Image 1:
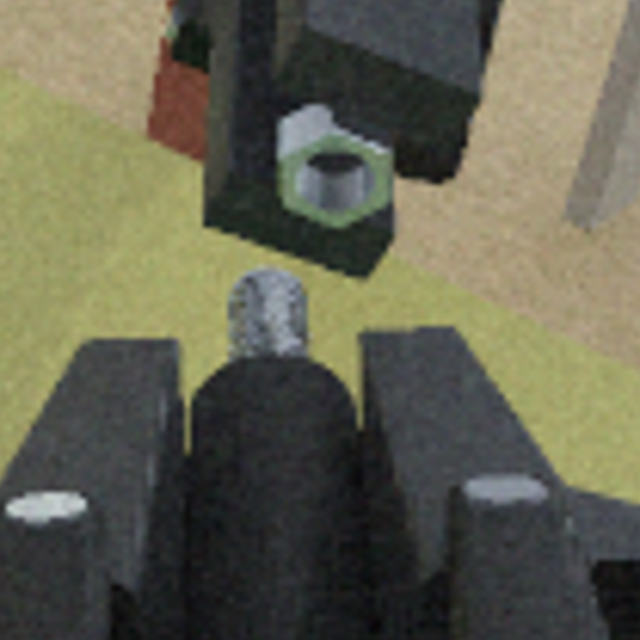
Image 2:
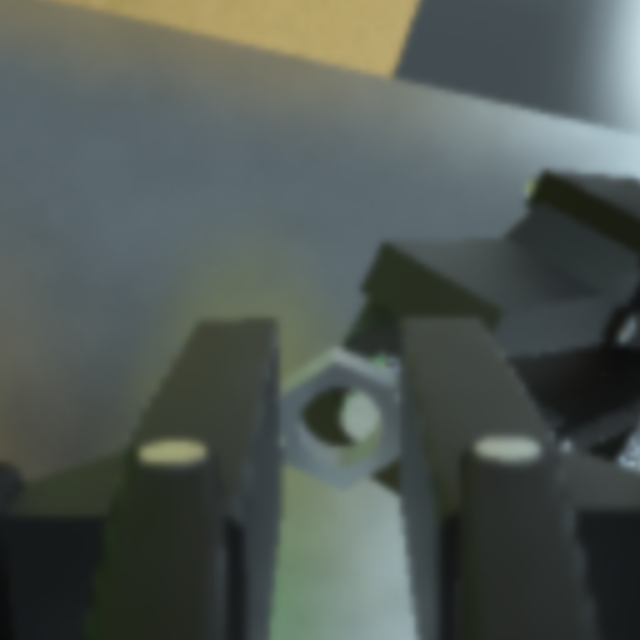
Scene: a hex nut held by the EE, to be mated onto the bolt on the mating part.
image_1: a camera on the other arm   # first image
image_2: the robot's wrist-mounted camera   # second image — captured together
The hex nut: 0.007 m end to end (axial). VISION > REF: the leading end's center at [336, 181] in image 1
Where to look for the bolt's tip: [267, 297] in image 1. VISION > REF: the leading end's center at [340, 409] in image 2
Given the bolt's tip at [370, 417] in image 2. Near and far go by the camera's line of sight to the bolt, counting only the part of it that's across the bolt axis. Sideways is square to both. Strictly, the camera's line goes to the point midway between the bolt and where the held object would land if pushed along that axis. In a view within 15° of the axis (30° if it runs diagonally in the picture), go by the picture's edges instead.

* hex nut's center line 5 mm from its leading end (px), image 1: [335, 154]
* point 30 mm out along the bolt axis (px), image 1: [261, 145]
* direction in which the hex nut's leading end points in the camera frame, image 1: [0.00, 0.73, -0.68]
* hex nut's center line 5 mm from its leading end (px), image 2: [340, 422]
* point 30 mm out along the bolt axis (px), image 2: [342, 491]
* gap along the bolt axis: 28.6 mm
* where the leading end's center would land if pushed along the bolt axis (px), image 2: [367, 349]
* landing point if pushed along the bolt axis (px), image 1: [350, 328]
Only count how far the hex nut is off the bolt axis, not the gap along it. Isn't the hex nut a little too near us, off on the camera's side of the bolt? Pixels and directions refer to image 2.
Yes
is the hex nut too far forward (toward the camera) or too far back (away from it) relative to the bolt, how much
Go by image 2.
too far forward, 8.6 mm
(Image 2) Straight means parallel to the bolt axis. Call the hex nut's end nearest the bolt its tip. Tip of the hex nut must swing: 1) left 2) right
2
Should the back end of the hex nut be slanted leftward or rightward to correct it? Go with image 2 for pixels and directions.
It should be slanted leftward.
